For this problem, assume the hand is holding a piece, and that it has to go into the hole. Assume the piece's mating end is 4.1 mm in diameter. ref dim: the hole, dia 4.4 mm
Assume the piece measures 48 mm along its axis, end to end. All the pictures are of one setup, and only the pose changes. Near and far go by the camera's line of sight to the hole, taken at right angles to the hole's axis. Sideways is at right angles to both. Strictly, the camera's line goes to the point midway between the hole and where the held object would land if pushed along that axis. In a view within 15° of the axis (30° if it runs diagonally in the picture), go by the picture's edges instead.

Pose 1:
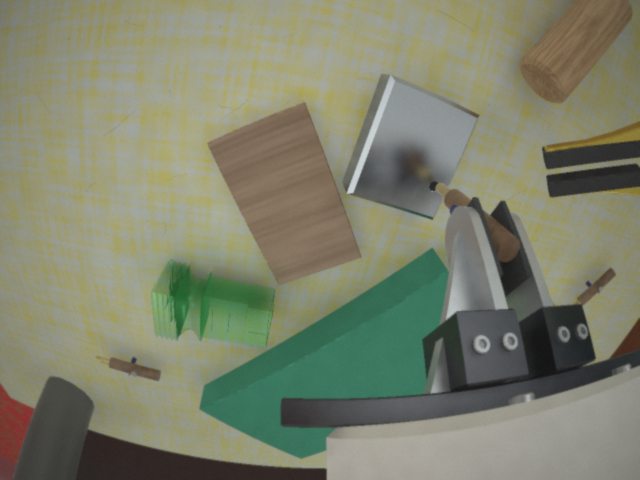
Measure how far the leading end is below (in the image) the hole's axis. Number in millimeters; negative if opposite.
-1.3

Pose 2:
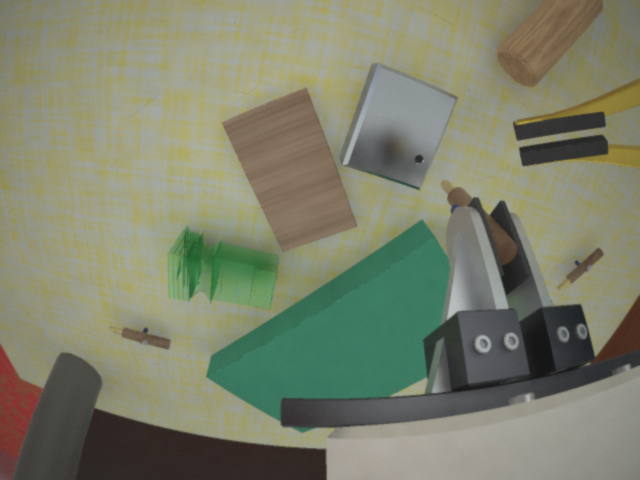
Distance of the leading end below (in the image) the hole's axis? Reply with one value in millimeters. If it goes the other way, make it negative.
2.1
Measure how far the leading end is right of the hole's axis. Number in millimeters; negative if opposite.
1.5

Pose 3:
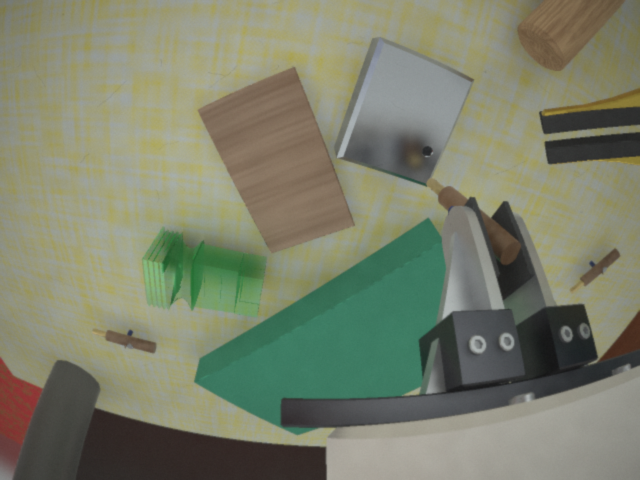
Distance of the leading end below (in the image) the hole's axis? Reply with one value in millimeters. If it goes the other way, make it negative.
9.9
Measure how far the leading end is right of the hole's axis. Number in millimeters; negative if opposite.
-0.2

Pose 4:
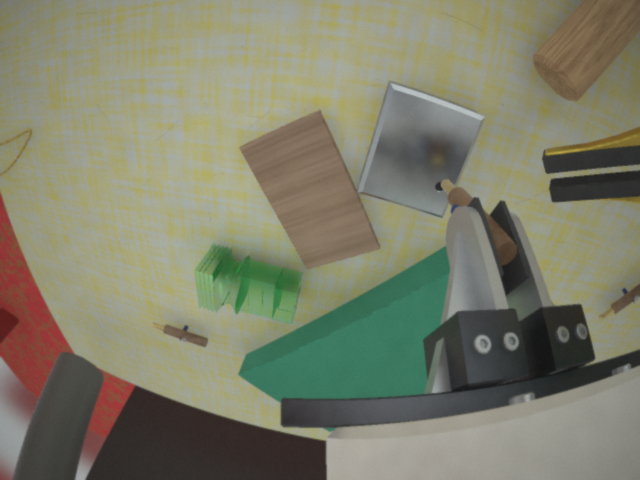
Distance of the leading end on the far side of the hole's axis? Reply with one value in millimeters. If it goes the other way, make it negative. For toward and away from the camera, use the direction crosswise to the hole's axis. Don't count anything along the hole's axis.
-4.9
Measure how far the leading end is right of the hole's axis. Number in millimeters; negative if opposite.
2.5

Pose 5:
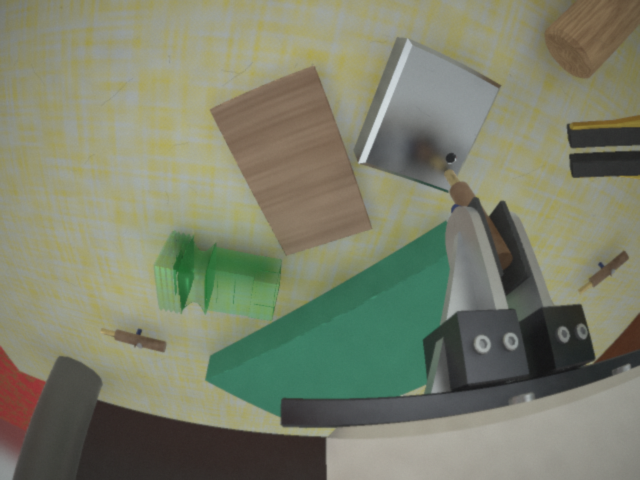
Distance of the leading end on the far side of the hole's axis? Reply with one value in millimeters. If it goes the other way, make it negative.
3.4
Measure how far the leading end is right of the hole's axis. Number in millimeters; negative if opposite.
-4.8

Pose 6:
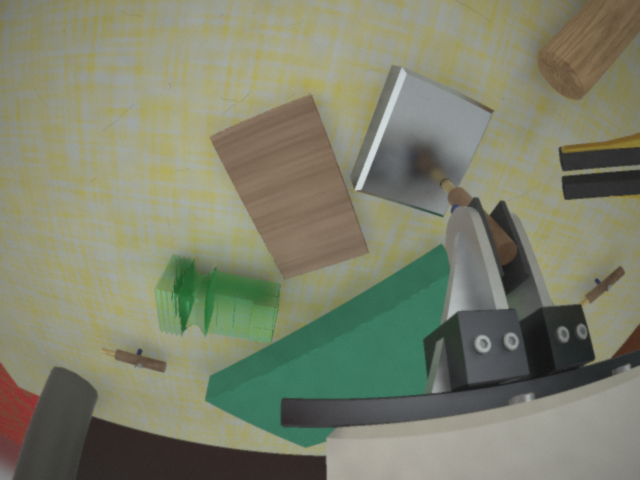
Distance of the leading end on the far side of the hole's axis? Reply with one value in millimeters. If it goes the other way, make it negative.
0.0
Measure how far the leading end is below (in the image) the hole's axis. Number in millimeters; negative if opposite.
0.0

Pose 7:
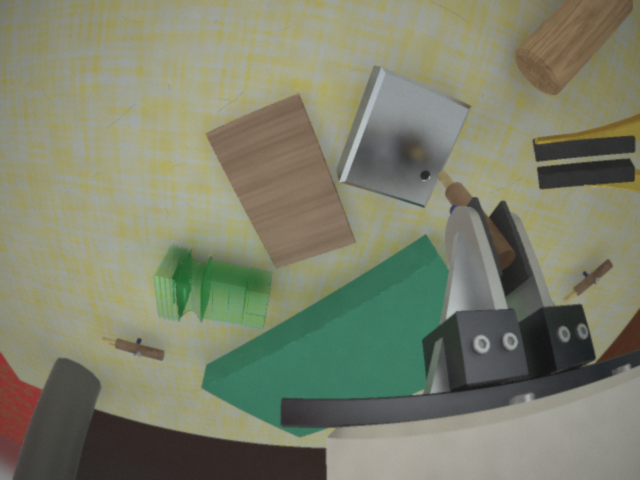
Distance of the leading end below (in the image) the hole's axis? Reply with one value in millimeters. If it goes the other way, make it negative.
-4.5
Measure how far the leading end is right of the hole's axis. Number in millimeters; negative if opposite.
2.7

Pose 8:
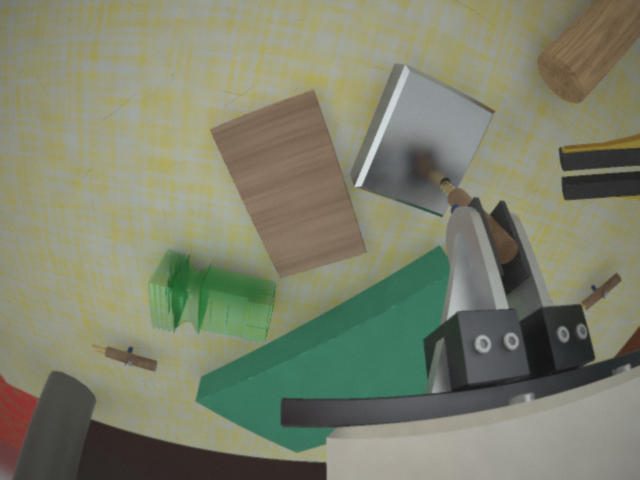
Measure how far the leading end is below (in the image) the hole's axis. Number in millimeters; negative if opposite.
0.9
